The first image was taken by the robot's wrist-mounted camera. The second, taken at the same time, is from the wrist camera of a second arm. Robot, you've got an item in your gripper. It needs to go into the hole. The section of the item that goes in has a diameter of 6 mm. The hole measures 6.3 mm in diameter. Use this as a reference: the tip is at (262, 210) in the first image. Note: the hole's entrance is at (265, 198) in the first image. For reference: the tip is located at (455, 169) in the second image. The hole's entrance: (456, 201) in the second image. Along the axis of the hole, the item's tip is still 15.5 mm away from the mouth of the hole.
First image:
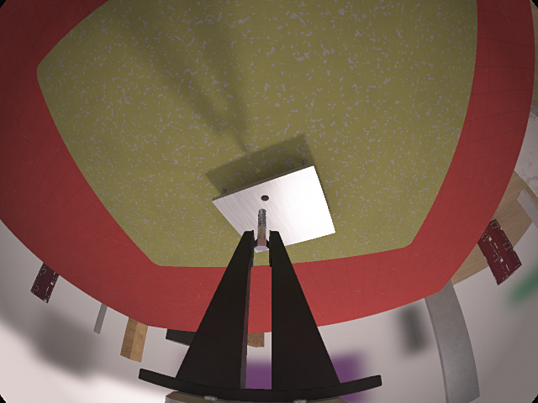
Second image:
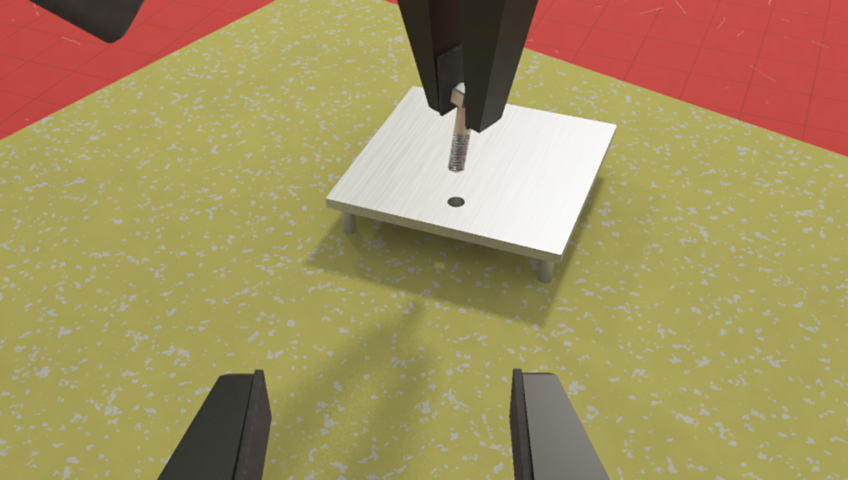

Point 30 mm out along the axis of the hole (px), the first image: (264, 228)
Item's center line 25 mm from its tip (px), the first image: (261, 243)
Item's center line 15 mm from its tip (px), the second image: (462, 128)
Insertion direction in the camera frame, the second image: [0.01, 0.77, 0.64]
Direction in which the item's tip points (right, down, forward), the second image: [-0.13, 0.84, 0.52]
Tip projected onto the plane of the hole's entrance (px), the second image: (455, 206)
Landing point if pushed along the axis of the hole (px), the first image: (263, 196)
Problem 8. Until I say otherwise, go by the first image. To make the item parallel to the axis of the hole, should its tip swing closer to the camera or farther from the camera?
Farther
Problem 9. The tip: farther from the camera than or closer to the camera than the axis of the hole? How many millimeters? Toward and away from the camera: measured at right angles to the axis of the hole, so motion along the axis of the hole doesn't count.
Closer, 2 mm
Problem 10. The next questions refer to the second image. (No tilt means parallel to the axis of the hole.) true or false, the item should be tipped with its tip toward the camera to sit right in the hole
false
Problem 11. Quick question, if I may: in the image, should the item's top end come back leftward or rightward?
It should come back 8° leftward.
